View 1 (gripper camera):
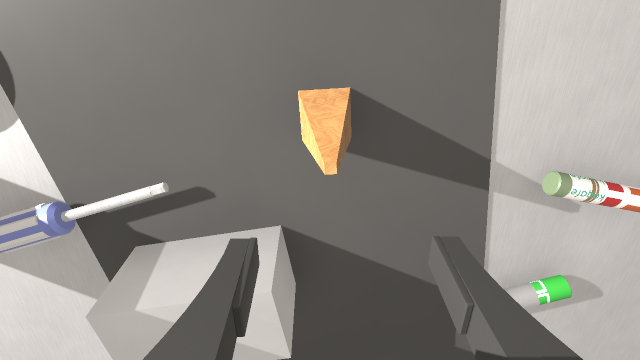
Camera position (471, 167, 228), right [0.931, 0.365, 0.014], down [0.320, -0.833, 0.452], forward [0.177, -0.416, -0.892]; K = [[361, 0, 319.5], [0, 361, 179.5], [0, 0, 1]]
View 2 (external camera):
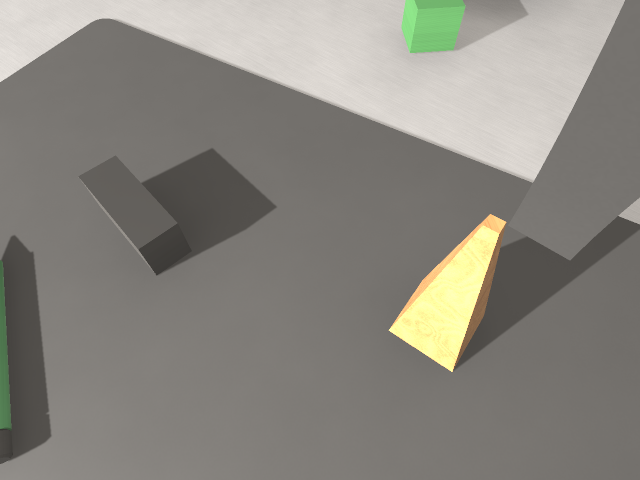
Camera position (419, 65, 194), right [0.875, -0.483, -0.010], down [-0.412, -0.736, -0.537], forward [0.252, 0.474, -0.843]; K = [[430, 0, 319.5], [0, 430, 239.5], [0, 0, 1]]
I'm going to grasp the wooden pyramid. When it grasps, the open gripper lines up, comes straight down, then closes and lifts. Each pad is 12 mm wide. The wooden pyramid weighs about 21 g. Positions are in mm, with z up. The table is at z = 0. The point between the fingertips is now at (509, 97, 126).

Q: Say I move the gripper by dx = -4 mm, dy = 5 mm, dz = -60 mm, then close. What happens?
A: It's held firmly, and lifts cleanly.
